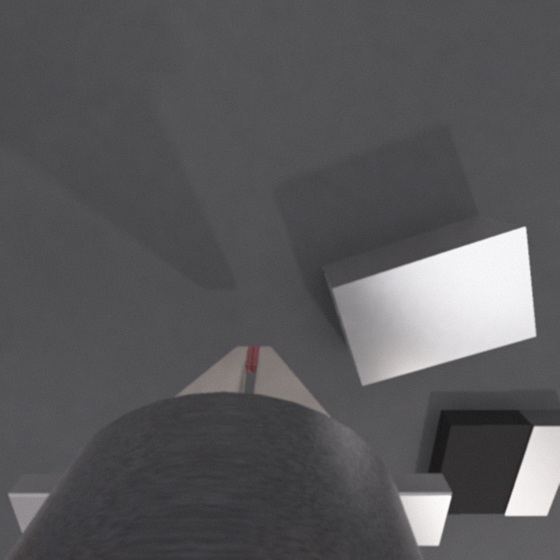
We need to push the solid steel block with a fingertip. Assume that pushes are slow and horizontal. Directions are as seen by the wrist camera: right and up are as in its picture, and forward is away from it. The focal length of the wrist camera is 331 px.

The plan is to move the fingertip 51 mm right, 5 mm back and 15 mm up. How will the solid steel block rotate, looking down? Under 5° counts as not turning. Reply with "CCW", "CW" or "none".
none

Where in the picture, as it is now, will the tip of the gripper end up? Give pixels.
[366, 318]

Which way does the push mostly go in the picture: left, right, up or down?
right

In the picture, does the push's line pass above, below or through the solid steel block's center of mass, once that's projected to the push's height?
Through it
